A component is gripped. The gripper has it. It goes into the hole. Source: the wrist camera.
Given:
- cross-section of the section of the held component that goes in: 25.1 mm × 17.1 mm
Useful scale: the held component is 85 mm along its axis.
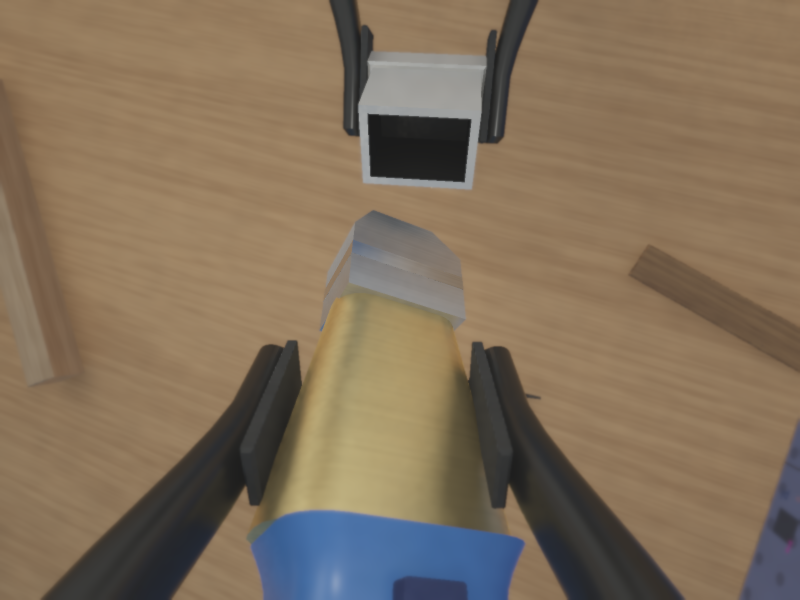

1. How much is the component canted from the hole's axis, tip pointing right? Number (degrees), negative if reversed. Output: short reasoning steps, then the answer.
Tip at [393, 235]
50 mm back along its center line: [388, 434]
If it were straight, that would be at [359, 421]
The difference has a component of 31.0 px right
At about 5.87 px/mm, that's 31.0 / 5.87 = 5.3 mm
Its tail end leans asin(5.3 / 50) = 6° that way, so its tip points left
Final answer: -6
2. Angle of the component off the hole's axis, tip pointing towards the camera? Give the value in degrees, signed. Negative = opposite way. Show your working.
Tip at [393, 235]
50 mm back along its center line: [388, 434]
If it were straight, that would be at [359, 421]
The difference has a component of 11.1 px farther from the camera
At about 2.94 px/mm, that's 11.1 / 2.94 = 3.8 mm
Its tail end leans asin(3.8 / 50) = 4° that way, so its tip points closer to the camera
Final answer: 4
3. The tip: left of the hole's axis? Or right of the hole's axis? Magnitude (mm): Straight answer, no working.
2.2 mm left
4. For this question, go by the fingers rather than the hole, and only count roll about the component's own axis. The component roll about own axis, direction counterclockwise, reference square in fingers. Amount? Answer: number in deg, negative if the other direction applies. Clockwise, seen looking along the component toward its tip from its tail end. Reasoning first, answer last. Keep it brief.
Across its tip, its midline runs from [364, 225] to [422, 245]
Square in the fingers, that would run from [362, 235] to [425, 235]
So it's rolled about 26° clockwise
Final answer: -26
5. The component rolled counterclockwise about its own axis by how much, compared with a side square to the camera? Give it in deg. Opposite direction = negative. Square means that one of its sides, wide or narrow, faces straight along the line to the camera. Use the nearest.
-24
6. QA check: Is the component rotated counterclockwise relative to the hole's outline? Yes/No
No
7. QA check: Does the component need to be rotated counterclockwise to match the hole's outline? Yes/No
Yes
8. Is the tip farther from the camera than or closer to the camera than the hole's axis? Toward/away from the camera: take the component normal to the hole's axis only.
farther
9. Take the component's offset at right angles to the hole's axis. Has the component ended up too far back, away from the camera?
Yes
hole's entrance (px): [418, 149]
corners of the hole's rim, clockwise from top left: [367, 113], [471, 118], [464, 182], [370, 176]
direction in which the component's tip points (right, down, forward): [0.01, -0.77, 0.64]
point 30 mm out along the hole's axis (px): [407, 217]
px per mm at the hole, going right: 3.8
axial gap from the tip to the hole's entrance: 25.3 mm
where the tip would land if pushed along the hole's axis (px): [404, 178]
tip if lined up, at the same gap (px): [409, 205]
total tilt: 7°
